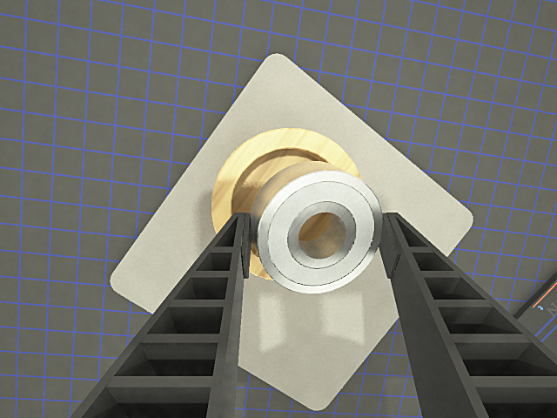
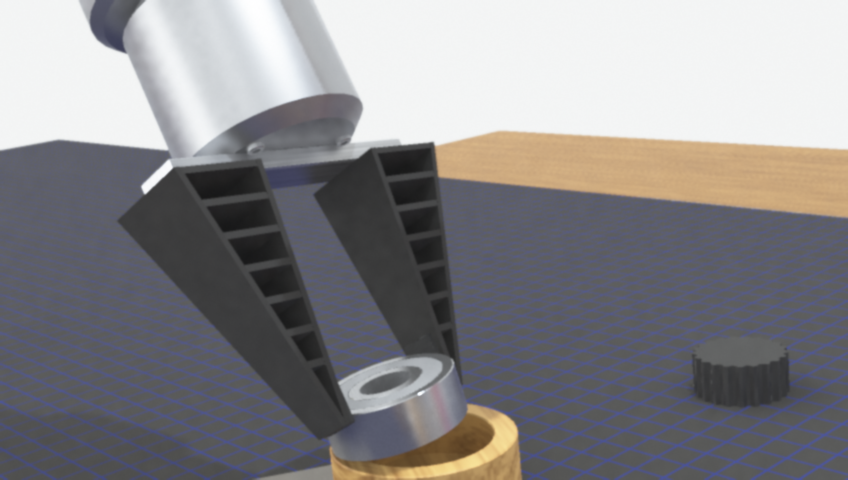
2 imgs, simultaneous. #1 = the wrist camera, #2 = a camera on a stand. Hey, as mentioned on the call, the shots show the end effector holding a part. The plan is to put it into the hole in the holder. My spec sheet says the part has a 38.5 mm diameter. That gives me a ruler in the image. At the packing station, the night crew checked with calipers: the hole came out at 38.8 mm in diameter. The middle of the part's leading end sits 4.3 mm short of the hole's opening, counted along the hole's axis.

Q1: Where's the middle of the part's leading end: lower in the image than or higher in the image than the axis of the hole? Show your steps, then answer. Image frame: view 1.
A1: Leading end at x=308, y=220, hole at x=290, y=208
Gap along the axis ≈ 4.3 mm
Pushed straight in, it lands at x=305, y=217
Its miss has a component of 10.0 px down in the image
Scale that way ≈ 2.97 px/mm
Offset = 10.0 / 2.97 = 3.4 mm
So: lower

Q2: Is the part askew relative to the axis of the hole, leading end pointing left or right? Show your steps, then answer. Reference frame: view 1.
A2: Leading end at x=308, y=220
10 mm back along its center line: x=318, y=232
If it were straight, that would be at x=315, y=226
The difference has a component of 4.0 px right
At about 3.32 px/mm, that's 4.0 / 3.32 = 1.2 mm
Its back end leans asin(1.2 / 10) = 7° that way, so its leading end points left
So: left

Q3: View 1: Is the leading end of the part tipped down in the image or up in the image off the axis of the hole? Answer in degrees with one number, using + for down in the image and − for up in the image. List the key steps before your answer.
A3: Leading end at x=308, y=220
10 mm back along its center line: x=318, y=232
If it were straight, that would be at x=315, y=226
The difference has a component of 5.4 px down in the image
At about 3.31 px/mm, that's 5.4 / 3.31 = 1.6 mm
Its back end leans asin(1.6 / 10) = 9° that way, so its leading end points up in the image
So: -9
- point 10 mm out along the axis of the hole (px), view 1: x=295, y=213
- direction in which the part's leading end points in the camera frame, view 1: [-0.23, -0.34, 0.91]
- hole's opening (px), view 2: x=423, y=437
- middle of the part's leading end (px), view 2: x=399, y=426
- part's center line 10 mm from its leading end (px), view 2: x=388, y=393
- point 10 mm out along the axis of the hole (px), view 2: x=419, y=402
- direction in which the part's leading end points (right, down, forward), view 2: [0.30, 0.93, 0.21]
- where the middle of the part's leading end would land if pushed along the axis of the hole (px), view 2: x=401, y=441
